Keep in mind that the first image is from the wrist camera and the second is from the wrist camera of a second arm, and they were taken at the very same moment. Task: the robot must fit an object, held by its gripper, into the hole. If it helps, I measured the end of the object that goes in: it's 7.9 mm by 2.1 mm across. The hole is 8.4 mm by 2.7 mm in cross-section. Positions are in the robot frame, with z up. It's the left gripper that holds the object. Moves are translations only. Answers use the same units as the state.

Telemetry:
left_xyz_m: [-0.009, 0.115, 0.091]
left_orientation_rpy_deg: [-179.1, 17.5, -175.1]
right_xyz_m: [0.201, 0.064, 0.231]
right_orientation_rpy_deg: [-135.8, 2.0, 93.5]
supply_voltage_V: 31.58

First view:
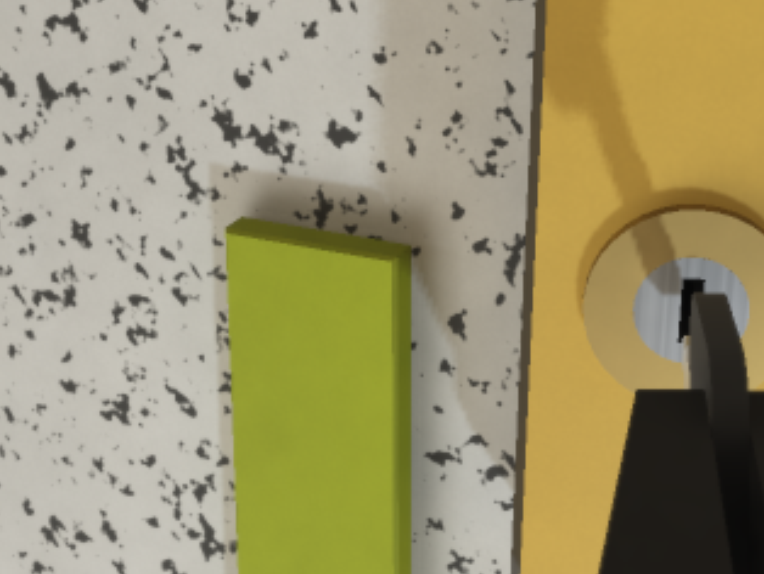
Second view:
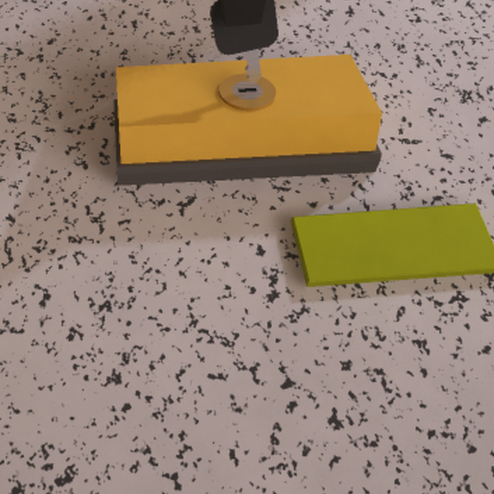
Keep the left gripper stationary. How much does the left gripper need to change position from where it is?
[0.000, 0.000, 0.000]
